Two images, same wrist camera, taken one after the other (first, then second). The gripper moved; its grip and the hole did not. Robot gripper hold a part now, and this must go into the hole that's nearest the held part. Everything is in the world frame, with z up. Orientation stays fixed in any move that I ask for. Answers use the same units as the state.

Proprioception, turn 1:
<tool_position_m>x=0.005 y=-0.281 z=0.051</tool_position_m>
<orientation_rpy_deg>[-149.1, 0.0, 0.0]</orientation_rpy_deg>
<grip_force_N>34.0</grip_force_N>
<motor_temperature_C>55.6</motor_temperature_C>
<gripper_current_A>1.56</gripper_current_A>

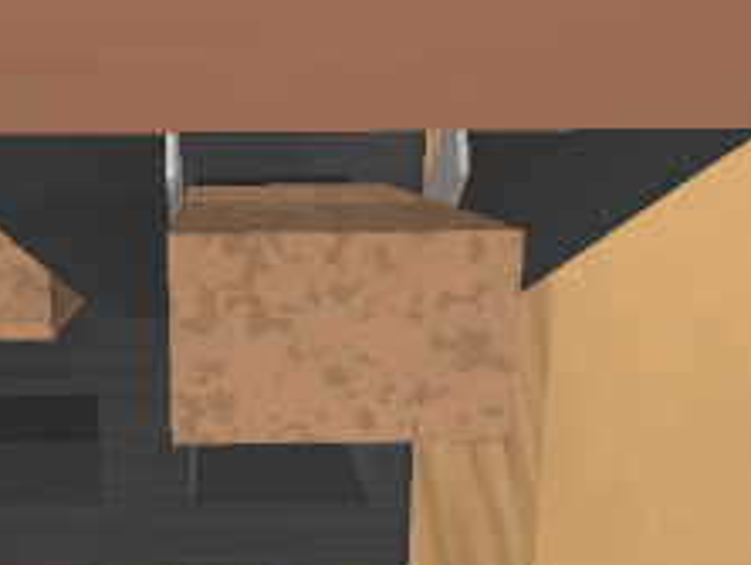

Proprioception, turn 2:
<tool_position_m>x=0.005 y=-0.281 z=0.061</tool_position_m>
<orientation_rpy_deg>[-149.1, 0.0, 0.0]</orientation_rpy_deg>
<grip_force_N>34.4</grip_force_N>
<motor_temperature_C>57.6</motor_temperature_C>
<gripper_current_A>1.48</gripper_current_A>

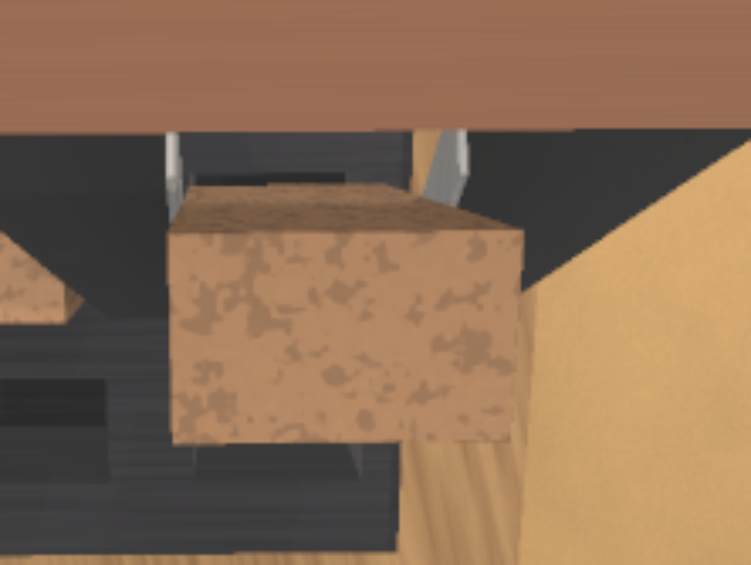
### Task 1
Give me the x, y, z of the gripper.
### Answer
x=0.005 y=-0.281 z=0.061

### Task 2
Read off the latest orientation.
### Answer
[-149.1, 0.0, 0.0]
